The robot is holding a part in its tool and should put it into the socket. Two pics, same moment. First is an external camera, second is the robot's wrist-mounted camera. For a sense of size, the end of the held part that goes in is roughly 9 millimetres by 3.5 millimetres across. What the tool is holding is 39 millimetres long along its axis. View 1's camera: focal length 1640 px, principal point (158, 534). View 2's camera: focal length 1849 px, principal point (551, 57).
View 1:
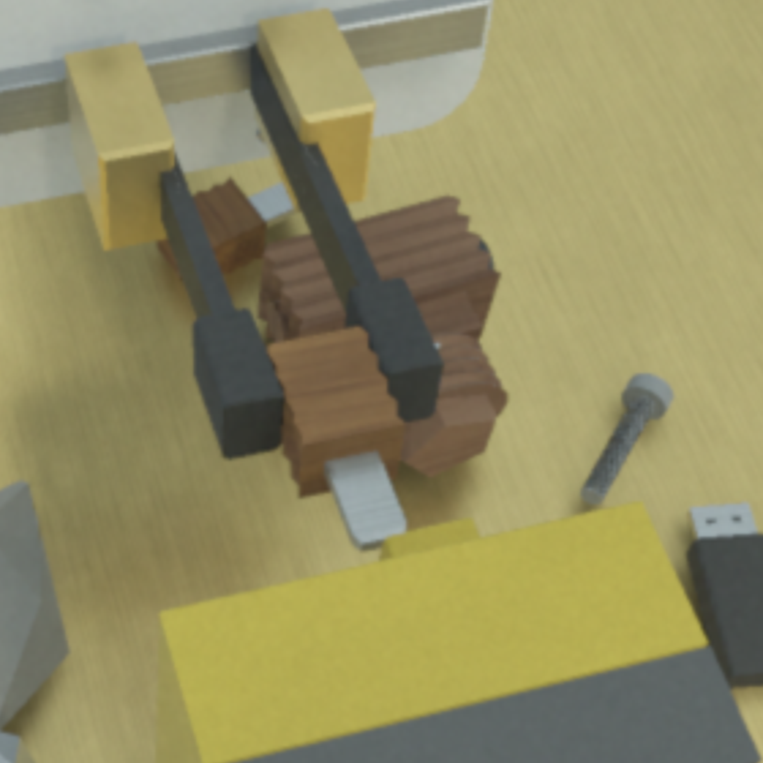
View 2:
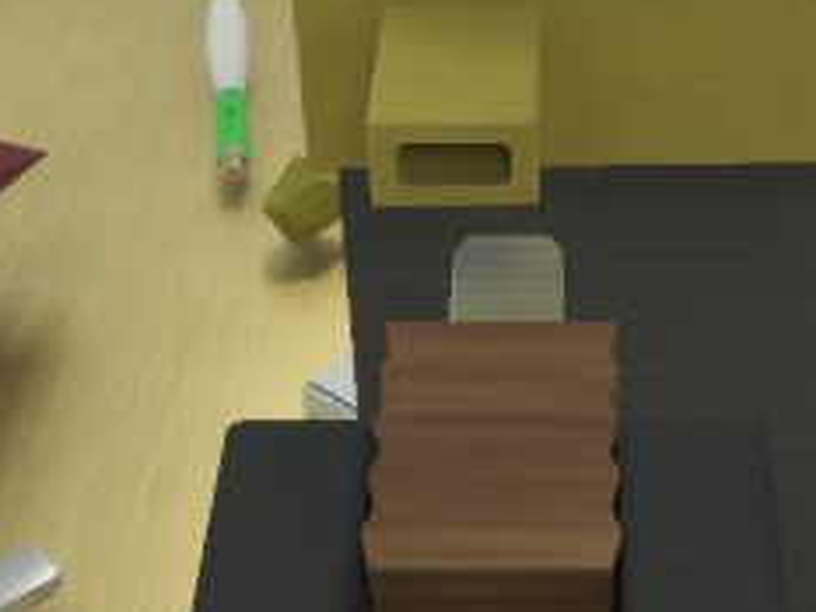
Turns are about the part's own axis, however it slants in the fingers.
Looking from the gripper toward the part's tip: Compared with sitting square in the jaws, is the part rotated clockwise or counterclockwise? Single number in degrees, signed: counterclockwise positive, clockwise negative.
0

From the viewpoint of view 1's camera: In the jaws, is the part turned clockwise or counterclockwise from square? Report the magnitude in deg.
0 degrees
